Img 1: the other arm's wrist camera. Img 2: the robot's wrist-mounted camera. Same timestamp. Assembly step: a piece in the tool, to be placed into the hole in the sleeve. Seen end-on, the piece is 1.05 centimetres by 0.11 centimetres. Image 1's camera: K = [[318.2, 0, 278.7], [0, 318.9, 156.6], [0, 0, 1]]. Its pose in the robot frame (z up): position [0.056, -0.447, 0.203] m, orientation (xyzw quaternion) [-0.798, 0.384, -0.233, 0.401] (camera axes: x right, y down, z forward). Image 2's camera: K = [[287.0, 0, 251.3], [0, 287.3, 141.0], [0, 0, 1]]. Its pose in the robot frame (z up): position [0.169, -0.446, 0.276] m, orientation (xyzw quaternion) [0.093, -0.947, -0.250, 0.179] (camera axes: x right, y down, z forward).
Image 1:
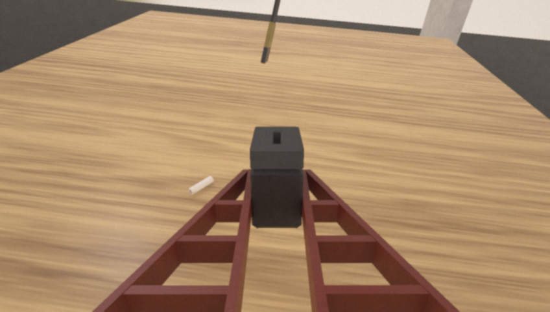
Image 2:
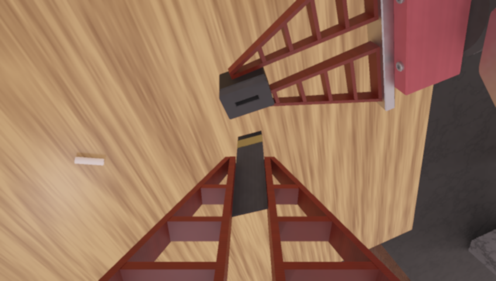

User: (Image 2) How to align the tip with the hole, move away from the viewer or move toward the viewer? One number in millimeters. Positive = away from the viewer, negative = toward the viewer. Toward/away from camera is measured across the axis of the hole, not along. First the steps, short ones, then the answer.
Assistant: Image 2: tip at (249,134), hole at (247,101)
Image 1: tip at (264,61), hole at (276,137)
Let g be the gap along the axis, d the offset away from image 2's camera, and s the offset to the right in image 2
s ≈ -0.8 mm
In image 2 it looks 14.3 mm out along the axis: 0.53 g + 0.85 d = 14.3
In image 1 it looks 20.3 mm out along the axis: 0.95 g + 0.07 d - 0.29 s = 20.3
Solving: g = 20.8 mm, d = 3.8 mm
Final answer: -3.8
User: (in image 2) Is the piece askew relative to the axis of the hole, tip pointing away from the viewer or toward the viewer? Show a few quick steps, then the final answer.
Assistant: Tip at (249,134)
30 mm back along its center line: (249,173)
If it were straight, that would be at (257,188)
The difference has a component of 13.6 px toward the viewer
At about 1.97 px/mm, that's 13.6 / 1.97 = 6.9 mm
Its tail end leans asin(6.9 / 30) = 13° that way, so its tip points away from the viewer
Final answer: away
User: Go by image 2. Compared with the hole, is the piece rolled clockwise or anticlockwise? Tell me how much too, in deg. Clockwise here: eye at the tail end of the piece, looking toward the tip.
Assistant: 3 degrees clockwise
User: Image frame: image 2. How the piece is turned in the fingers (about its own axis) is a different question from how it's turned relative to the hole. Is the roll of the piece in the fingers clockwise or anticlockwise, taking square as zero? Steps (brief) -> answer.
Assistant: Across its tip, its midline runs from (238,137) to (261,131)
Square in the fingers, that would run from (237,134) to (262,134)
So it's rolled about 17° anticlockwise
Final answer: anticlockwise
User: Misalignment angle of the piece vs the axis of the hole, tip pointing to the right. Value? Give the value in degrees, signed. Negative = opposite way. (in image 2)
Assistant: 3
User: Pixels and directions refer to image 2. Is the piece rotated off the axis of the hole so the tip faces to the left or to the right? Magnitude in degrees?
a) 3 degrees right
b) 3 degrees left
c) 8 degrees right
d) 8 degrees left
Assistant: a
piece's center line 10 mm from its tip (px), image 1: (272,23)
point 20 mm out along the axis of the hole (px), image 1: (277,65)
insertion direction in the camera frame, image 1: [0.00, 0.93, 0.36]
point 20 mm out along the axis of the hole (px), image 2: (250,126)
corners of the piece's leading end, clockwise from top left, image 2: (237,136), (261,130), (262,132), (238,138)
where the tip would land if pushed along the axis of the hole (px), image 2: (246,107)
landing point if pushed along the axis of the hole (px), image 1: (265,135)
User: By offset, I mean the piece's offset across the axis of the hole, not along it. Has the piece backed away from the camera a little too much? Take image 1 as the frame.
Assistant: Yes
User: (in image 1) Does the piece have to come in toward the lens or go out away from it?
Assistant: in
